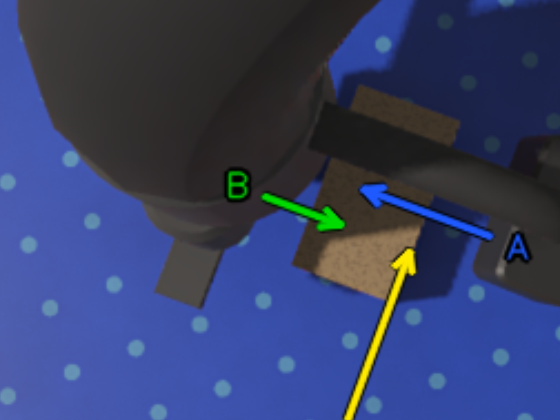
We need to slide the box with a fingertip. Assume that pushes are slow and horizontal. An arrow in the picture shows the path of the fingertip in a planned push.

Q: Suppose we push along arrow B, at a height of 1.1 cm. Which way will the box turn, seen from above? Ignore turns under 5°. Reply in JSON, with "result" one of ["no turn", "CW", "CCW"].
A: {"result": "CCW"}
